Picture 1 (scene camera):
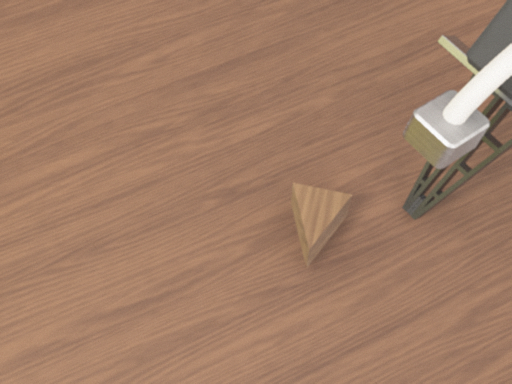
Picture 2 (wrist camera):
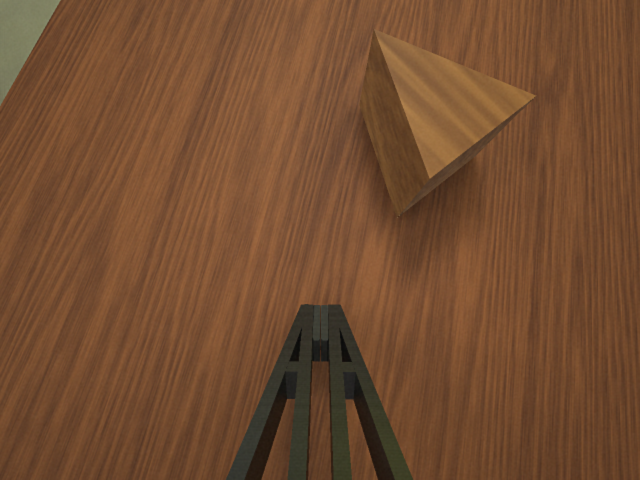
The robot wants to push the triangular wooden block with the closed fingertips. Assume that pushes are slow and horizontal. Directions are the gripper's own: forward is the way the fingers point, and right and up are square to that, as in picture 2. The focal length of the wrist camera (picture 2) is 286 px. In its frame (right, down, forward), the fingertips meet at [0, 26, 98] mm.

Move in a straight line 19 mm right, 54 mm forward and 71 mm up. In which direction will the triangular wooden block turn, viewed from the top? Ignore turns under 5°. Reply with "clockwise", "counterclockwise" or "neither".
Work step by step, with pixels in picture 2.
The push goes from [320, 315] to [367, 95].
In picture 2, it goes mostly up.
The center of mass is at [424, 132]. Projected to the push's height, it's at [413, 151].
The push's line passes left of the center of mass.
Pushing up, left of the center of mass, turns it clockwise.
Answer: clockwise

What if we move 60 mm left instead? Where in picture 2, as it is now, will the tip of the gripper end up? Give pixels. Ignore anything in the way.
[145, 314]
